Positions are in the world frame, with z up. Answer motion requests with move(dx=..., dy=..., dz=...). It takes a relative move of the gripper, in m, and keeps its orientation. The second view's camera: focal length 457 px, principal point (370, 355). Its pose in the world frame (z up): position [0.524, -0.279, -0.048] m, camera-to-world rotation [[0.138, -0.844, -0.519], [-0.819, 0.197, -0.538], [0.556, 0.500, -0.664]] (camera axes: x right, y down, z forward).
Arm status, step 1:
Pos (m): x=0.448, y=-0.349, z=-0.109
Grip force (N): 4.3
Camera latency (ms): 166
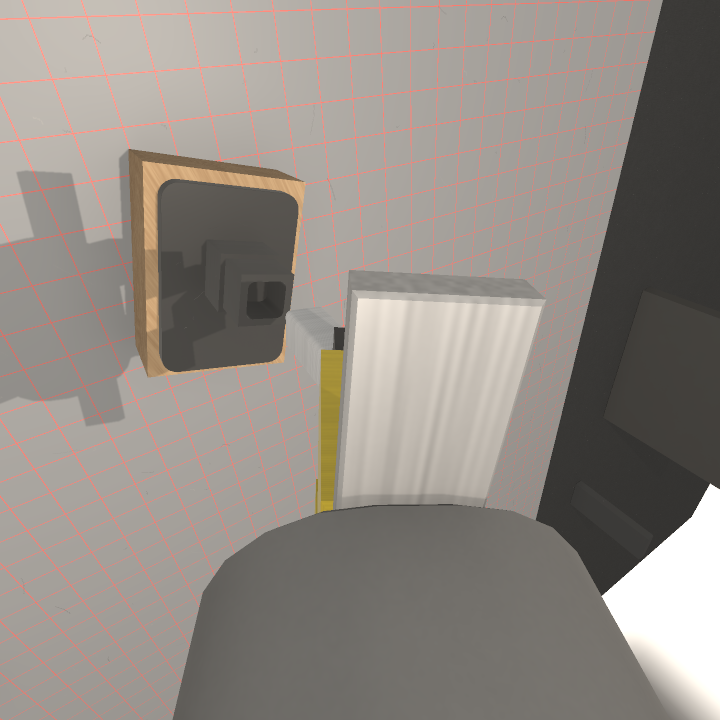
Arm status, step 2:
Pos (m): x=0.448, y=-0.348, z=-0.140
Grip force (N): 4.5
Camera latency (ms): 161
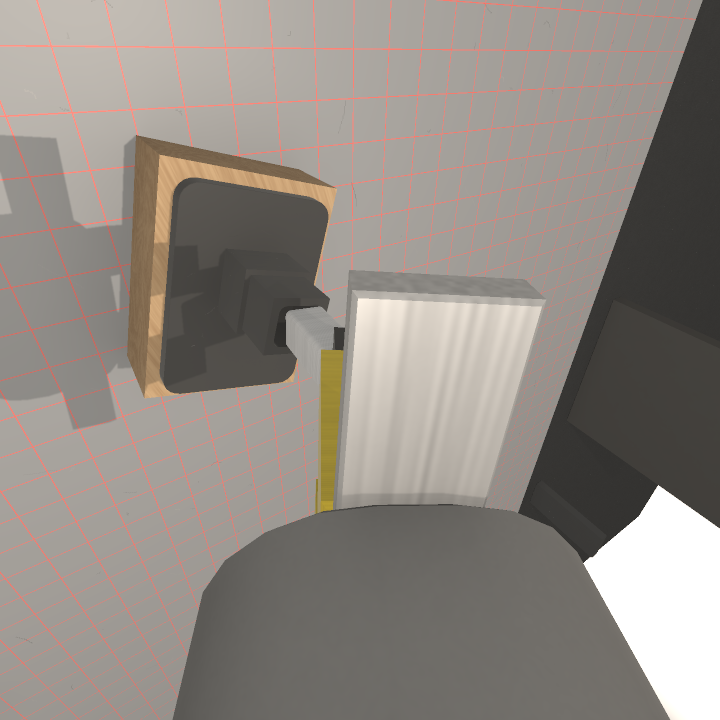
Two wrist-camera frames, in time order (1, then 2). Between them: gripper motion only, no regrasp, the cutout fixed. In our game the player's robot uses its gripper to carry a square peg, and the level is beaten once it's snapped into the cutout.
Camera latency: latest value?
161 ms
